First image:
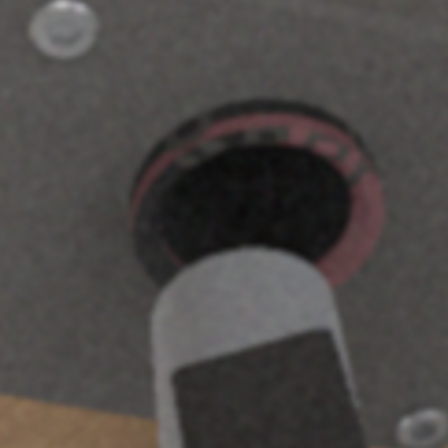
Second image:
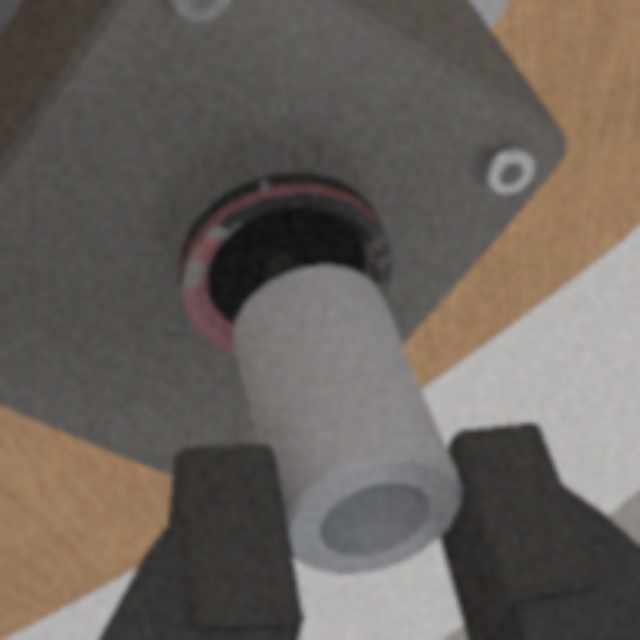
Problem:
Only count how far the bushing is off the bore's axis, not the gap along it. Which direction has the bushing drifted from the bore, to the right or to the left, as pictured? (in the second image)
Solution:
It has drifted to the right.
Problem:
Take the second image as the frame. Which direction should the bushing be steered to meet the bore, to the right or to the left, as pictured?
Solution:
It should be steered to the left.
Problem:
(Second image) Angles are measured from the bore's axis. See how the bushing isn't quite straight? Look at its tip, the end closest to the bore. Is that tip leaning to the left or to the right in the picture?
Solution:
Left
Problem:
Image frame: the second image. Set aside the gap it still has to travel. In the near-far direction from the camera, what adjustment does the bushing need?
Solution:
Move it farther from the camera.
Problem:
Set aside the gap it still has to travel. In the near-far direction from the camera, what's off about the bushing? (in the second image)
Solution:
It's too near the camera.
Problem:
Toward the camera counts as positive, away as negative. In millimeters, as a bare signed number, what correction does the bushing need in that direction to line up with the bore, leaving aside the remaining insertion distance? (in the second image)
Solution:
-2.1
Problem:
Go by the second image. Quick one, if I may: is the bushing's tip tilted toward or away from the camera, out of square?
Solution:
Toward
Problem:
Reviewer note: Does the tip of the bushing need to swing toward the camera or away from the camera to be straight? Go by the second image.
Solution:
The tip needs to swing 2° away from the camera.
